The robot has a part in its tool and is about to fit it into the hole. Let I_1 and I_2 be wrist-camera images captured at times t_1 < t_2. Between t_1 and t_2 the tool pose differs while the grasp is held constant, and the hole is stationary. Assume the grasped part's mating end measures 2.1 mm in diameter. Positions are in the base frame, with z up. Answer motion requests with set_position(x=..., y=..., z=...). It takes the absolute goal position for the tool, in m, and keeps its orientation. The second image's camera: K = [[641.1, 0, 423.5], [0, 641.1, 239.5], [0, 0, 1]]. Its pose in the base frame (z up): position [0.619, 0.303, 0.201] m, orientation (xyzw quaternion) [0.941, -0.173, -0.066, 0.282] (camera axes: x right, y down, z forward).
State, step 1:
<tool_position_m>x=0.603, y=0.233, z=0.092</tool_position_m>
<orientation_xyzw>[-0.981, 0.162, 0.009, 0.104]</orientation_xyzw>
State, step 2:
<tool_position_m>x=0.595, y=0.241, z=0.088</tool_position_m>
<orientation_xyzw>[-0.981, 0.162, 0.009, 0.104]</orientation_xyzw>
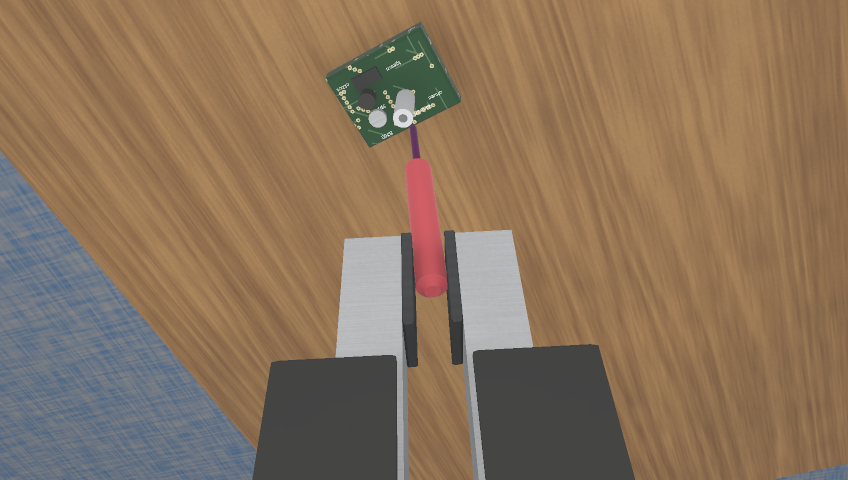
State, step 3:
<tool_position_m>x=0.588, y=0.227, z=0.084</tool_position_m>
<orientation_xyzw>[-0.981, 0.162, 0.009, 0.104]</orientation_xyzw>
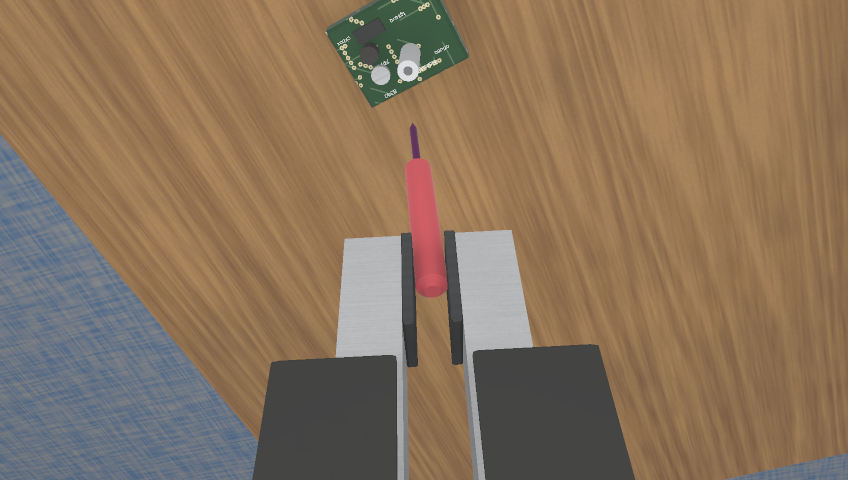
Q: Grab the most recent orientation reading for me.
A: [-0.981, 0.162, 0.009, 0.104]
